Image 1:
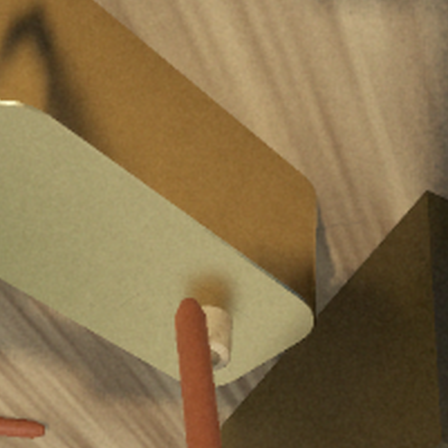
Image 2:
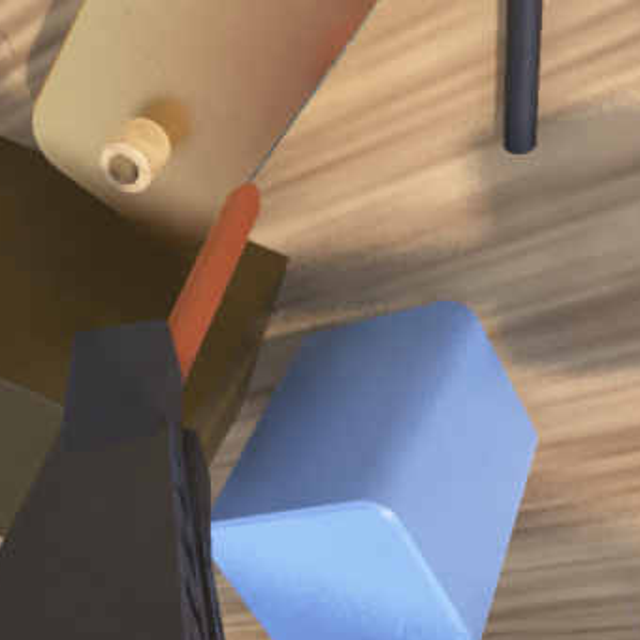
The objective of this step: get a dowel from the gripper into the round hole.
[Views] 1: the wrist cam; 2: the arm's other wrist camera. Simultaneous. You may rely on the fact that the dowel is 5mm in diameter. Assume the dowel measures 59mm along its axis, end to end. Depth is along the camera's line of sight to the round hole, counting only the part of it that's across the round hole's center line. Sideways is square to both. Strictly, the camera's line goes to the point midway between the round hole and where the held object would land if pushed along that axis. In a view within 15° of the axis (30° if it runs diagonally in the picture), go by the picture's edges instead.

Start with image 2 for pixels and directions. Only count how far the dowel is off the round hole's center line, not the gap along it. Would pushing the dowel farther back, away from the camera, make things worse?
No
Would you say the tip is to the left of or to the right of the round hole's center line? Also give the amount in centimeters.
1.62 cm right
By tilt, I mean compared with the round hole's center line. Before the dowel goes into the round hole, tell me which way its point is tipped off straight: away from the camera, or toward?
Toward
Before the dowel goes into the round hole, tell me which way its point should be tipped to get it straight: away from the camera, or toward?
Away
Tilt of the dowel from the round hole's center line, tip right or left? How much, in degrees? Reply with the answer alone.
7.1° left
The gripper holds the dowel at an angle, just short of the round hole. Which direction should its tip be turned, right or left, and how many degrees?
Right, 7.1 degrees
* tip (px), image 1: [188, 303]
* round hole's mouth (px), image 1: [206, 357]
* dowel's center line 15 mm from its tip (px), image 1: [197, 381]
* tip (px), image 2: [249, 189]
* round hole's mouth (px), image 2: [123, 169]
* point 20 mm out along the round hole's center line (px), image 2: [63, 241]
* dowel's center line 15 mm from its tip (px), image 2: [216, 263]
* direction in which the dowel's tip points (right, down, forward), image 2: [0.30, -0.77, 0.56]
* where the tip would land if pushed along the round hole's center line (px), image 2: [271, 157]
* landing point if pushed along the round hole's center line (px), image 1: [192, 259]
